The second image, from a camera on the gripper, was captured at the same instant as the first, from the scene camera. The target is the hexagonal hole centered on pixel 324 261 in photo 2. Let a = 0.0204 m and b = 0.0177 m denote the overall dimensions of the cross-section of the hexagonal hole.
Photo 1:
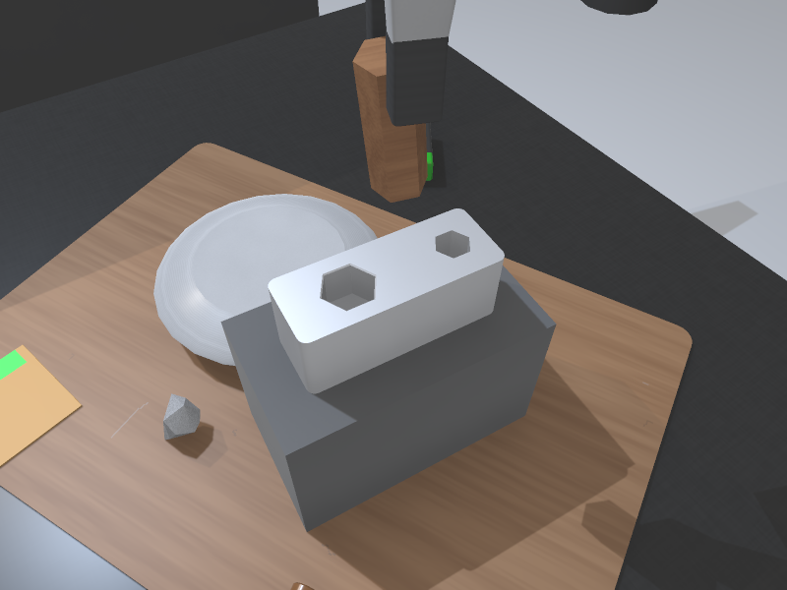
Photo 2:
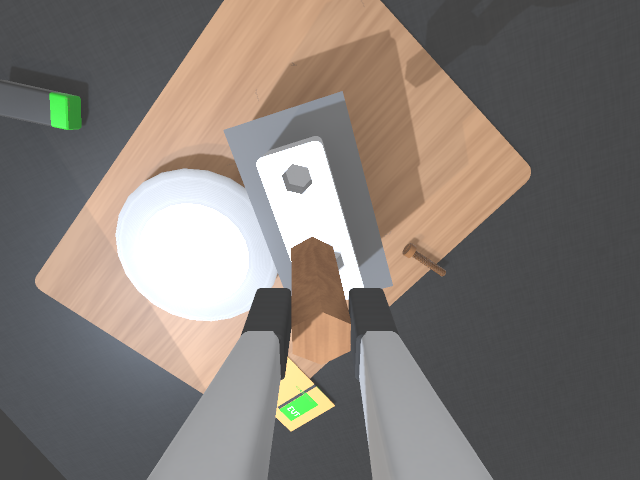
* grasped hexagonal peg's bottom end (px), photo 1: (399, 181)
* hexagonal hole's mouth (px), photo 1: (348, 286)
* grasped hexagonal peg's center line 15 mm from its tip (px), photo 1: (395, 143)
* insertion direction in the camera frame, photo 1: [-0.01, 0.64, 0.77]
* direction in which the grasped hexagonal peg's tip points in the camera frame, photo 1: [0.07, 0.57, 0.82]
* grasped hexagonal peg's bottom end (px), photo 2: (312, 257)
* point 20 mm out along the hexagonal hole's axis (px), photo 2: (324, 279)
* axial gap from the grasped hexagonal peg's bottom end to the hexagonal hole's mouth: 38.4 mm
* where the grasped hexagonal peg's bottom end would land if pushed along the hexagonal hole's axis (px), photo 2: (313, 225)
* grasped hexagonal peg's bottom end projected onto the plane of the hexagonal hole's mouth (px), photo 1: (397, 267)
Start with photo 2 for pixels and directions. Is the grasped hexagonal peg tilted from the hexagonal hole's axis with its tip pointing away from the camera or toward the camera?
toward
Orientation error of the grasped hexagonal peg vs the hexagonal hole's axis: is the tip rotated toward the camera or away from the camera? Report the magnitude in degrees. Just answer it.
6° toward
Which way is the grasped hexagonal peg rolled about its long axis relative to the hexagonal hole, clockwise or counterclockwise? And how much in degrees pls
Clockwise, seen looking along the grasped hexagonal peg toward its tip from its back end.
17° clockwise
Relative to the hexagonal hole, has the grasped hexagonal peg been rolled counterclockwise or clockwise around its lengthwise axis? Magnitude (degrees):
17° clockwise
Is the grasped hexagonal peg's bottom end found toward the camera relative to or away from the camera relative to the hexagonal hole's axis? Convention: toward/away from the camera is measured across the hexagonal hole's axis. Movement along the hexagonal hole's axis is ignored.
toward
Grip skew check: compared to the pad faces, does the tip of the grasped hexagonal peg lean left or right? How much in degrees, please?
4° left
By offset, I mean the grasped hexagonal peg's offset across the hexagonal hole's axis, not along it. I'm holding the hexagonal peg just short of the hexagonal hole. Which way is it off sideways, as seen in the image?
Left.
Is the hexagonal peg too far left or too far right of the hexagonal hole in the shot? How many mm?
Left, 5.0 mm
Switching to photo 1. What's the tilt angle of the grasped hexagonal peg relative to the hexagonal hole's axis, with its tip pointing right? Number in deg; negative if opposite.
+5
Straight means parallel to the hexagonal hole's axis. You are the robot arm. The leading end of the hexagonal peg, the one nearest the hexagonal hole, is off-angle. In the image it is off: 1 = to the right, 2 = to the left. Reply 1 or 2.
1
